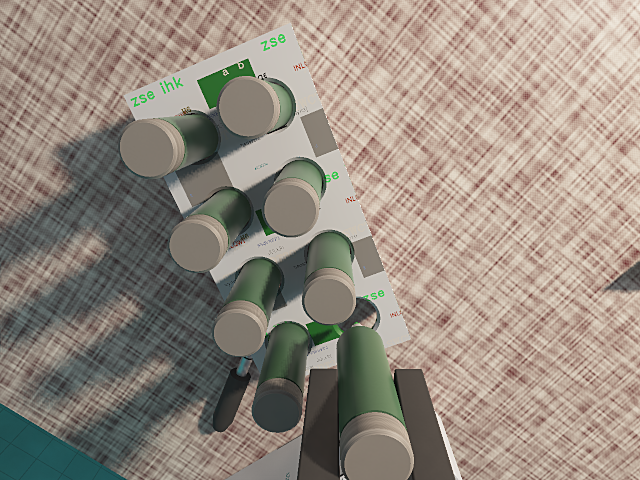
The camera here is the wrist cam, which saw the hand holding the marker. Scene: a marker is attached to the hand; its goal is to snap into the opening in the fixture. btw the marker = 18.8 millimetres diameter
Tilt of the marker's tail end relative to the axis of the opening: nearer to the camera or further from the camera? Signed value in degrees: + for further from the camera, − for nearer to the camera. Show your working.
Leading end at (356, 324)
50 mm back along its center line: (364, 378)
If it were straight, that would be at (363, 389)
The difference has a component of 10.0 px nearer to the camera
At about 2.53 px/mm, that's 10.0 / 2.53 = 4.0 mm
Its tail end leans asin(4.0 / 50) = 5° that way, so its leading end points further from the camera
So: -5
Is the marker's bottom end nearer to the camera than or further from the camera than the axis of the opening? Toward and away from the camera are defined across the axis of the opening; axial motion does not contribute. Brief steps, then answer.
Leading end at (356, 324), opening at (356, 318)
Gap along the axis ≈ 9.8 mm
Pushed straight in, it lands at (355, 314)
Its miss has a component of 4.2 px nearer to the camera
Scale that way ≈ 1.95 px/mm
Offset = 4.2 / 1.95 = 2.2 mm
So: nearer
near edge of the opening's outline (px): (353, 299)
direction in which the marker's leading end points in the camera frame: [0.01, -0.20, 0.98]
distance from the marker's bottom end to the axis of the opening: 2.2 mm
